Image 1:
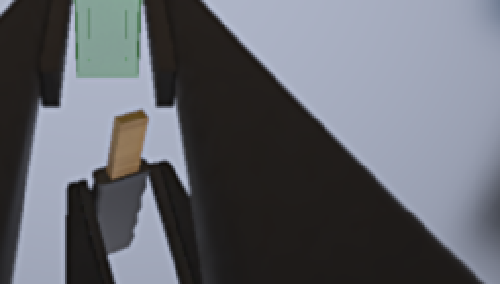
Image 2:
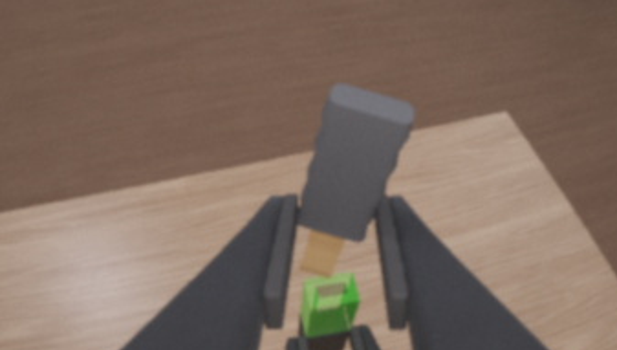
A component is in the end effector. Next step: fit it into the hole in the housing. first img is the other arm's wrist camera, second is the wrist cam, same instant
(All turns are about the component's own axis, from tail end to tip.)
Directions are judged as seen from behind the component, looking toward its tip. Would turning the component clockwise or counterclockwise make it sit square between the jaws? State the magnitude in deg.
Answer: Counterclockwise, 12 degrees
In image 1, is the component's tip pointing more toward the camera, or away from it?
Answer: Toward
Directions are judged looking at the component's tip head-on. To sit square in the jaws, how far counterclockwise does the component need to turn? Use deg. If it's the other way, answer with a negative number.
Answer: -12
